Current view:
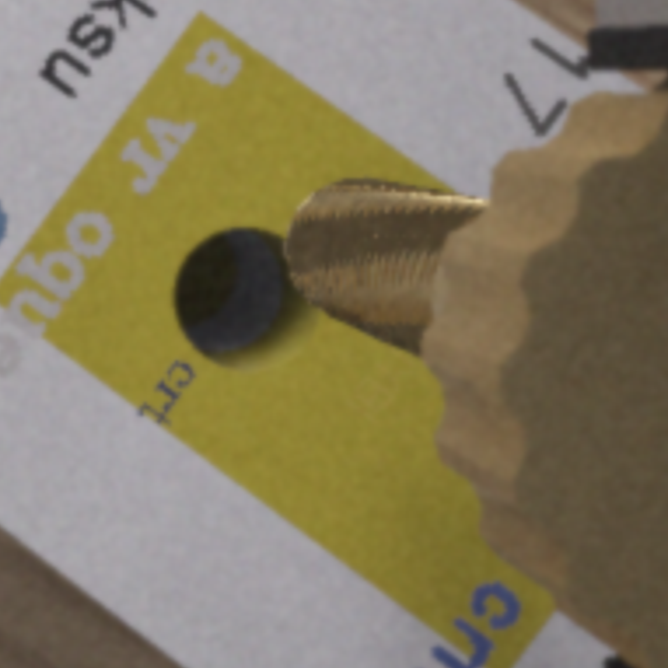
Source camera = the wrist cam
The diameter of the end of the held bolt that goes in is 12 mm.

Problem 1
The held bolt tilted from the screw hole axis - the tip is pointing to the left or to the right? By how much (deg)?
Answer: 3° left
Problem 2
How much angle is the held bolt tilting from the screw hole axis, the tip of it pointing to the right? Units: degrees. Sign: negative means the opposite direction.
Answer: -3
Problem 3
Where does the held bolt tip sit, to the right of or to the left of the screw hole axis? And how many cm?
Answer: 0.58 cm right
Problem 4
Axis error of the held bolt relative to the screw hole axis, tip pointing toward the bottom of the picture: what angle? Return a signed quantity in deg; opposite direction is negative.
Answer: -2
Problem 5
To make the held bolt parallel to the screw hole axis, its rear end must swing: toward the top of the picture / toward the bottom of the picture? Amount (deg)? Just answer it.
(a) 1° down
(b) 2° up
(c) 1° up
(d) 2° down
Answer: b
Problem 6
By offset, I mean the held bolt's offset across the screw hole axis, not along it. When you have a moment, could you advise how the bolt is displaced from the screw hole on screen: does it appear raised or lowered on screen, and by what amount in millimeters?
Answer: Raised, 5.4 mm
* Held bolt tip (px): (356, 249)
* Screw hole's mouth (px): (246, 299)
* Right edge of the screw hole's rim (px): (321, 299)
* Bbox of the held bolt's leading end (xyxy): [284, 179, 429, 320]
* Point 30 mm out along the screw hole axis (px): (314, 328)
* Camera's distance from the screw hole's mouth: 18.6 cm
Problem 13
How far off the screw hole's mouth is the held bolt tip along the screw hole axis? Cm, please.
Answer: Hard to tell from nearly end-on: probably 0.60 to 2.50 cm. A look from the side would help.
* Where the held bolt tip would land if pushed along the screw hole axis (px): (311, 240)
